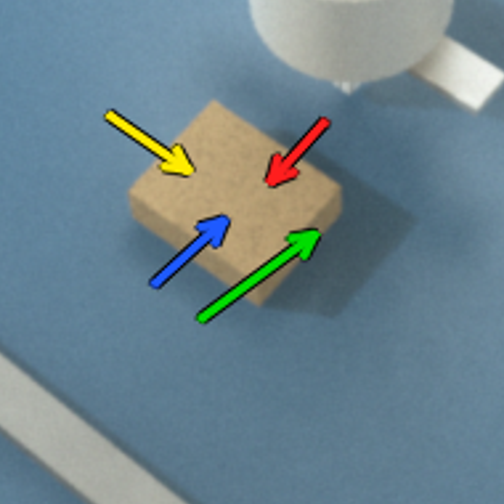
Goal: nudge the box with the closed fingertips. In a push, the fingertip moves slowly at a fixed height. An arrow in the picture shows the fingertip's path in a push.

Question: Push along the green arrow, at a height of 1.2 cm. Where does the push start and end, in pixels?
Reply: From [201, 318] to [314, 234]

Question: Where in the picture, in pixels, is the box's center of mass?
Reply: [235, 202]

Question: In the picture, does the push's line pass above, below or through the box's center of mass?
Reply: Below it

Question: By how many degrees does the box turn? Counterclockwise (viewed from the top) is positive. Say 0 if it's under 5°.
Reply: 42
